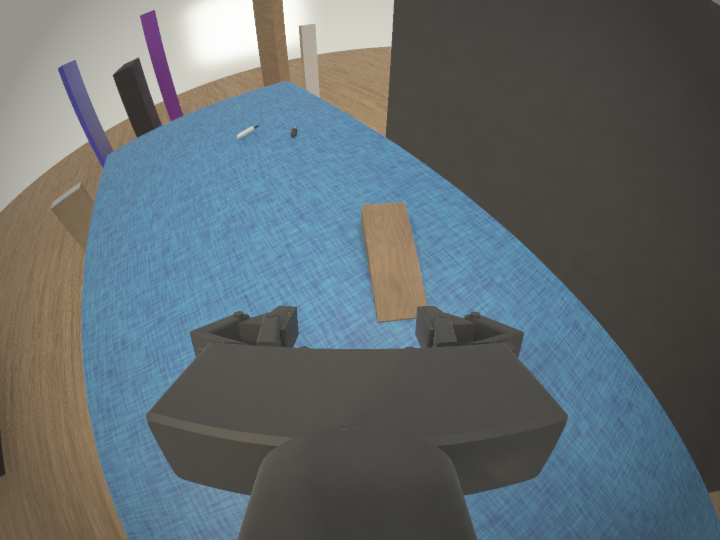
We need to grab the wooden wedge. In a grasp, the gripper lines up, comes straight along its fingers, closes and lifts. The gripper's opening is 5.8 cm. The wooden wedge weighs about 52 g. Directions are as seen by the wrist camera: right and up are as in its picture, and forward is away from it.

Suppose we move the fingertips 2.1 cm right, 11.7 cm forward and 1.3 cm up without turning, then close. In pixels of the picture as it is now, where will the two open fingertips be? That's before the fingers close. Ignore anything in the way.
[349, 283] and [414, 283]

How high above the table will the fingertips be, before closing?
1.1 cm

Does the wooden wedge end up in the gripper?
No.
